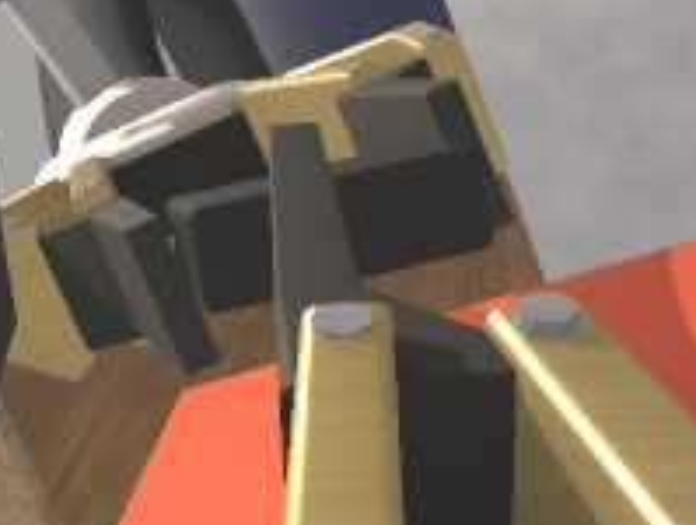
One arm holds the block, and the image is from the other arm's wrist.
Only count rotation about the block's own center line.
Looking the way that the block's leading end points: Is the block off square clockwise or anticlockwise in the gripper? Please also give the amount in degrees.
Anticlockwise, 12°
